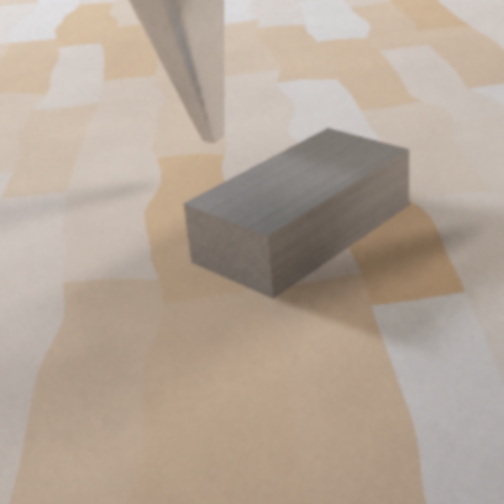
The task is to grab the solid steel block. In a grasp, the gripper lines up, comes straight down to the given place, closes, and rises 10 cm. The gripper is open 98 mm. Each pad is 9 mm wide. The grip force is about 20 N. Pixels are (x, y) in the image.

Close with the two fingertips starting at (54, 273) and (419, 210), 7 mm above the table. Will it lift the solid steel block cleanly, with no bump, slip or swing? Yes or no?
No
